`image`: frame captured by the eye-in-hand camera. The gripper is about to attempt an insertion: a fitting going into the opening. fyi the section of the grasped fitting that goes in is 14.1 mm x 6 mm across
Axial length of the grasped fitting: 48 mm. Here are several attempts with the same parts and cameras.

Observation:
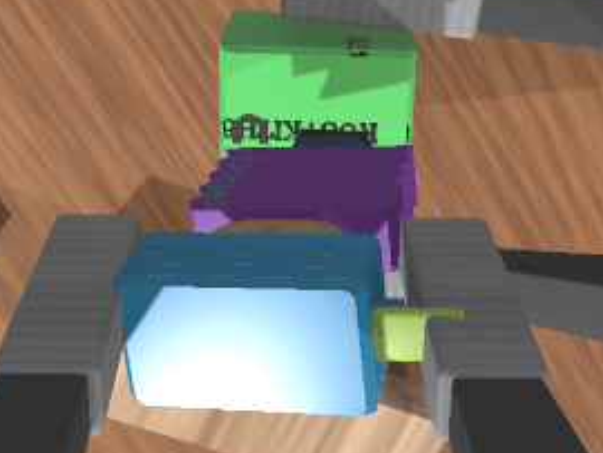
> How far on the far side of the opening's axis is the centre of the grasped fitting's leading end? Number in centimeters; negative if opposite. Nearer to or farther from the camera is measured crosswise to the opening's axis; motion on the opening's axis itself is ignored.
-0.40

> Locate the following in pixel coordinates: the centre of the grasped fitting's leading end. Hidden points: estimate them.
(330, 154)

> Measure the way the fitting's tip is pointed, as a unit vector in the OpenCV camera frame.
[0.24, -0.31, 0.92]

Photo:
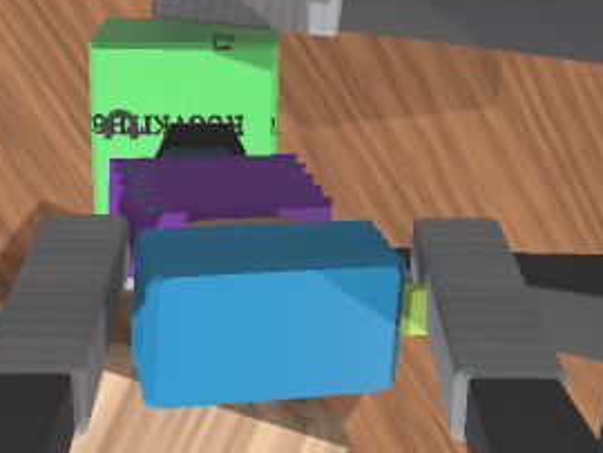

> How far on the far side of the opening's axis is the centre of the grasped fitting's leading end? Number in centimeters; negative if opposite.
-0.19

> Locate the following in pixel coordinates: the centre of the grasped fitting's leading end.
(194, 167)

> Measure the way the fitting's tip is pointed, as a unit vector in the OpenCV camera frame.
[-0.24, -0.24, 0.94]

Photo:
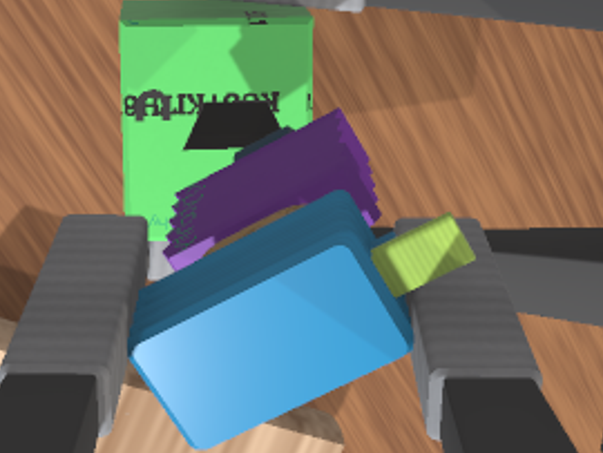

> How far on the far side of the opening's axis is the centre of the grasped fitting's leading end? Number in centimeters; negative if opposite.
0.23

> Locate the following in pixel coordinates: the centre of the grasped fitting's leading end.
(271, 155)

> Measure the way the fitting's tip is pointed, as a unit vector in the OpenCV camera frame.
[0.01, -0.31, 0.95]

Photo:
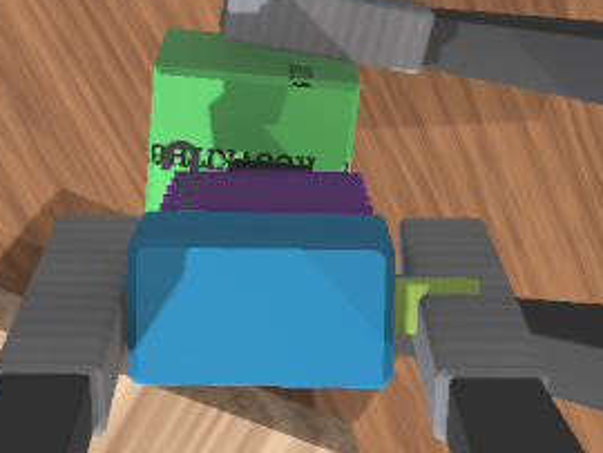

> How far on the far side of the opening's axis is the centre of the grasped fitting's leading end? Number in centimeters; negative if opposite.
-0.02

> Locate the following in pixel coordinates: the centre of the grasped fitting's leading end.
(268, 188)

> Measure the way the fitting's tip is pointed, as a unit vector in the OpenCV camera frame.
[0.02, -0.14, 0.99]

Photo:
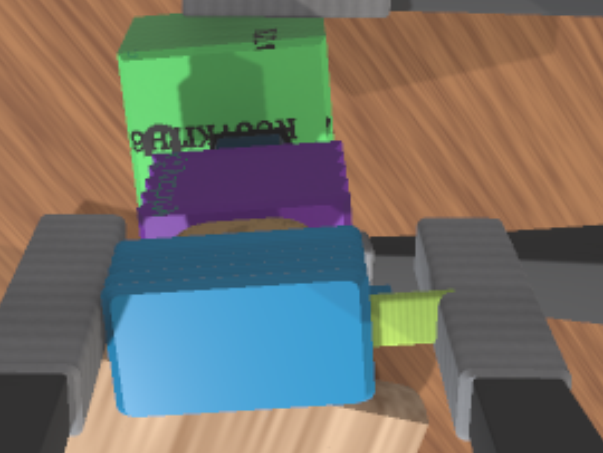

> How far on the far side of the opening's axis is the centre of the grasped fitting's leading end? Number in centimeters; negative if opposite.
0.00

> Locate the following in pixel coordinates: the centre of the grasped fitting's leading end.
(250, 154)

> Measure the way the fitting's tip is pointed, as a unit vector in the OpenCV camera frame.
[0.01, -0.31, 0.95]

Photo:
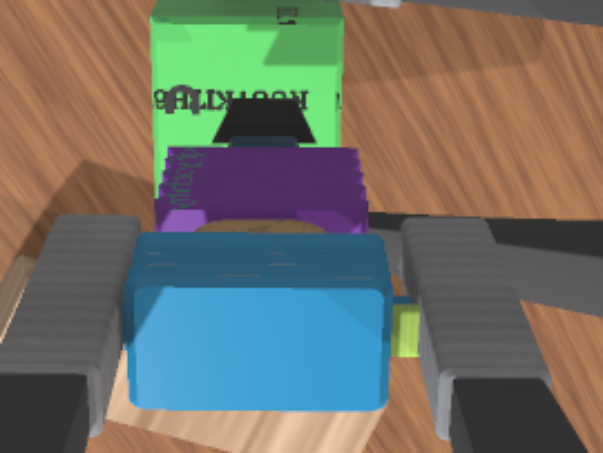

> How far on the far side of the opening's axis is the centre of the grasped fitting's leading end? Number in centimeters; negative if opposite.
0.00

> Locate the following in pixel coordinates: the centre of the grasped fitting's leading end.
(263, 155)

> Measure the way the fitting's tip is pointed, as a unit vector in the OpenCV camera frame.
[0.01, -0.31, 0.95]

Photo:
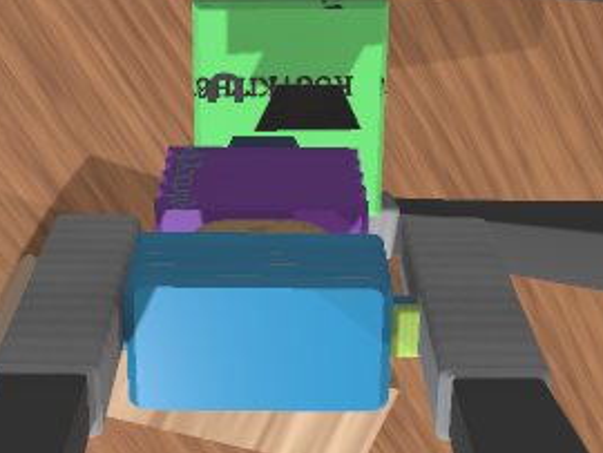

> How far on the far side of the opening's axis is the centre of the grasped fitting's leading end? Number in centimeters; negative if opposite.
0.15

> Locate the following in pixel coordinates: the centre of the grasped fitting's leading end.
(263, 155)

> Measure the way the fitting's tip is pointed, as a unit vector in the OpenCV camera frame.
[0.01, -0.31, 0.95]

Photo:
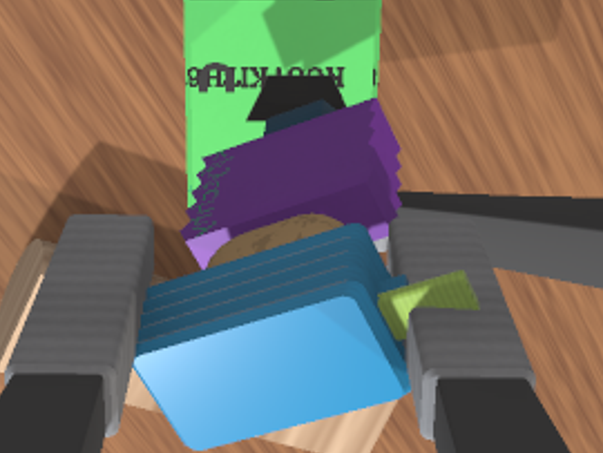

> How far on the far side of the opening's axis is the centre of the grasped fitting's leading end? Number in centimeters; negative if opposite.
-0.04

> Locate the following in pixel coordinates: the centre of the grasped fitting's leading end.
(304, 125)

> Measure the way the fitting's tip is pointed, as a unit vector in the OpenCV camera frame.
[0.11, -0.46, 0.88]
